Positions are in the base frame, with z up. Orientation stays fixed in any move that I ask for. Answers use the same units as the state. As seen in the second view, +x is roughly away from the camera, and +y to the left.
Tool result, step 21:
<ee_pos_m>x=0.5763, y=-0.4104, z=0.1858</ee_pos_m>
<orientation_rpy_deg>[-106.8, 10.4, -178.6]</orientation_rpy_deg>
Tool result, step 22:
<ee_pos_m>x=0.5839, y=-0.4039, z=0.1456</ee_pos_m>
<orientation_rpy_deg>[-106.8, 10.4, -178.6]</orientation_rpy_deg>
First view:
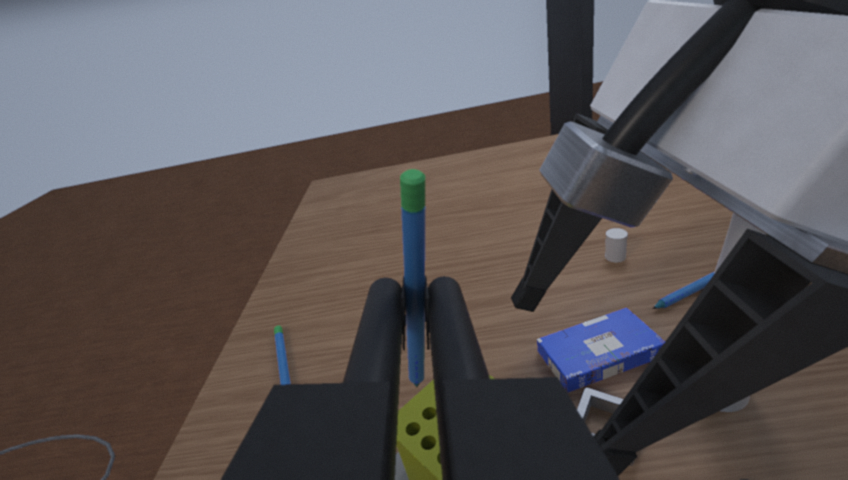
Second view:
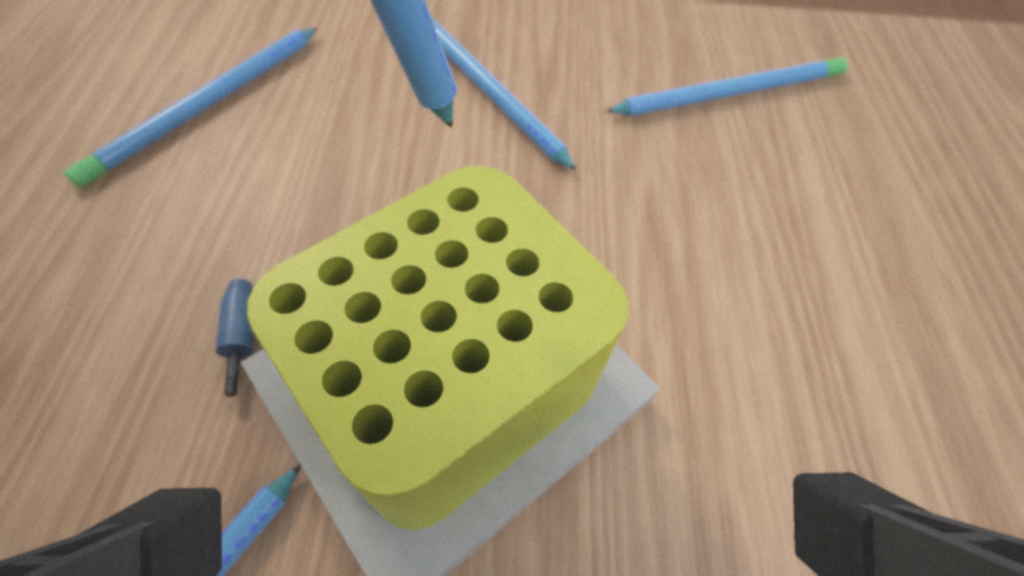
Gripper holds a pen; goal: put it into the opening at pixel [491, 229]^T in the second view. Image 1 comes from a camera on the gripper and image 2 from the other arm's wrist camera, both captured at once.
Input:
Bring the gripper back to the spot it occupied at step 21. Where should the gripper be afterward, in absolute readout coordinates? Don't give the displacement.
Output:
x=0.5763, y=-0.4104, z=0.1858
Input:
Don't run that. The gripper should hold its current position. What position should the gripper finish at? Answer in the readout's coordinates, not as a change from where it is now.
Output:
x=0.5839, y=-0.4039, z=0.1456
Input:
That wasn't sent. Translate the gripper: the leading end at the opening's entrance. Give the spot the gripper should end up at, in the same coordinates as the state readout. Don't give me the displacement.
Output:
x=0.5834, y=-0.4123, z=0.1145
